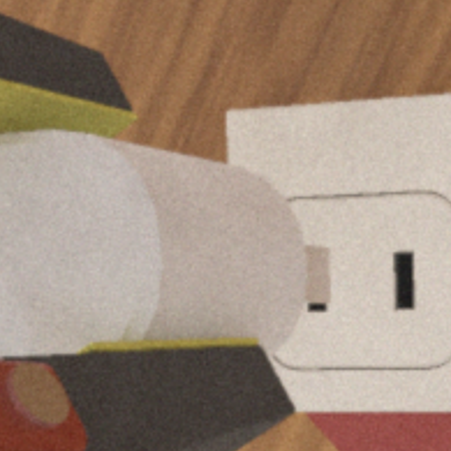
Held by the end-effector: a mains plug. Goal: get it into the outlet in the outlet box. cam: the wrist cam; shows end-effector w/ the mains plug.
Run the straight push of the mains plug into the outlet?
Yes. It's lined up and straight, so push it straight in.

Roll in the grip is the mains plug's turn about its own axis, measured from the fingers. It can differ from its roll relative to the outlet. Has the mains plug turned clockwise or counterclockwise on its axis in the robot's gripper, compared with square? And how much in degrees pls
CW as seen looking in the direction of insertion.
Clockwise, 30°
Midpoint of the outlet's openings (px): [359, 282]
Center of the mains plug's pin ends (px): [275, 277]
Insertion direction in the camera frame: [0.30, -0.02, 0.95]
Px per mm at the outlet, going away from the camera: 6.9
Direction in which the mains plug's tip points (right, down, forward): [0.29, -0.02, 0.96]
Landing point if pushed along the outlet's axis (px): [359, 282]
